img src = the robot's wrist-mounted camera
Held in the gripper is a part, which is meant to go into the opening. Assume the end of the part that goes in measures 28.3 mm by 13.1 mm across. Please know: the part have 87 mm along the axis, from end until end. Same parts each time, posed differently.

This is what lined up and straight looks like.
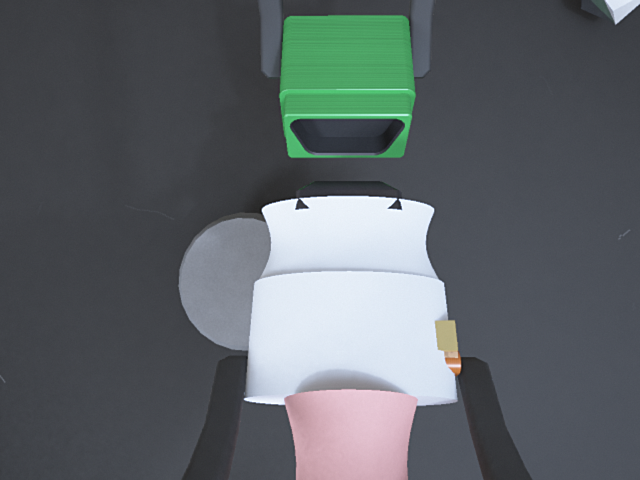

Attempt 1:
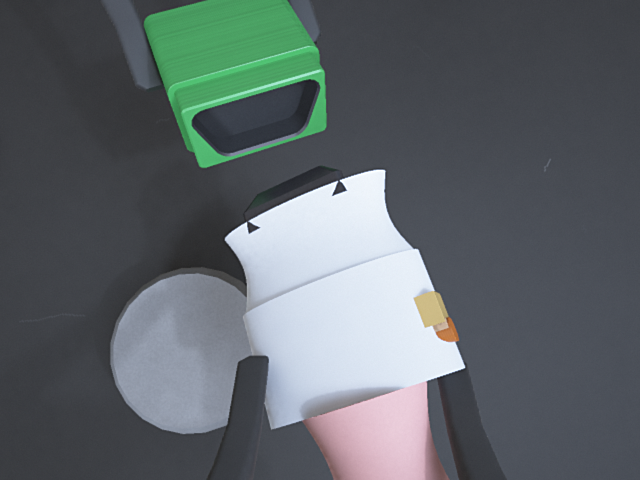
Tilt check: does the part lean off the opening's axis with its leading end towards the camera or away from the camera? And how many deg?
15 degrees towards
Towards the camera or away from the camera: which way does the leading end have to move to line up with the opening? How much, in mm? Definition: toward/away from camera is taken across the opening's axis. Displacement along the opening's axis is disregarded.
15 mm towards
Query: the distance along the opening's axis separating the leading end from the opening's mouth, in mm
11
